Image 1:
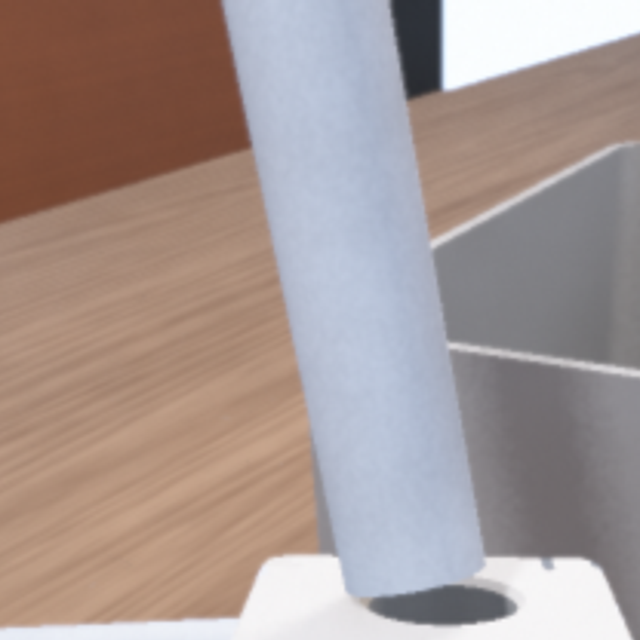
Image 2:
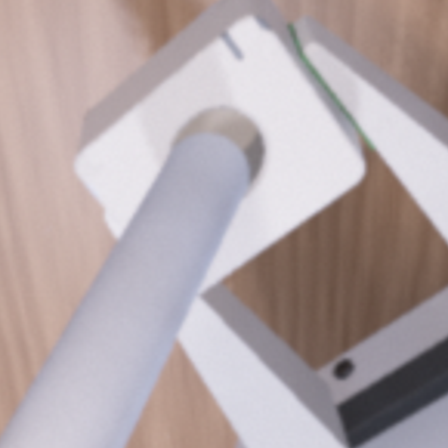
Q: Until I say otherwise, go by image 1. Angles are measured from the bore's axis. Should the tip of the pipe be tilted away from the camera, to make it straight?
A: Yes
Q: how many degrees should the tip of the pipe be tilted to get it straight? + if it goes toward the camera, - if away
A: -6°
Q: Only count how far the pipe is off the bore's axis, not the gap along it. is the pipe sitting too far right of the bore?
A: no
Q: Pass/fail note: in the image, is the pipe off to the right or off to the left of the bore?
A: Off to the left
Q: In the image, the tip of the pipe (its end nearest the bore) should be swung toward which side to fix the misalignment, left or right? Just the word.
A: left
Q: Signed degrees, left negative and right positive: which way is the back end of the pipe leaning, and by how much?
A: -11°
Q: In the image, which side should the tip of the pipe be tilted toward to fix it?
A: Left
